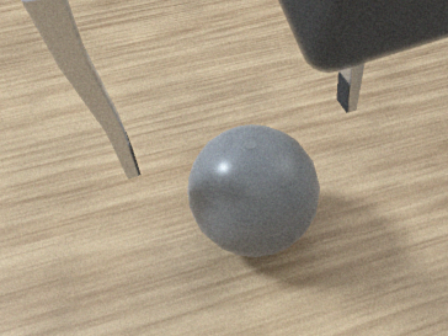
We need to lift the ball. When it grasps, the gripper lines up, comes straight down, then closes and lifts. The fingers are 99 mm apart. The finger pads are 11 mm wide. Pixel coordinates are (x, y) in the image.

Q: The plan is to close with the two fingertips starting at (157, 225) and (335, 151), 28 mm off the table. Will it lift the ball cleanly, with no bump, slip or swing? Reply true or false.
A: true
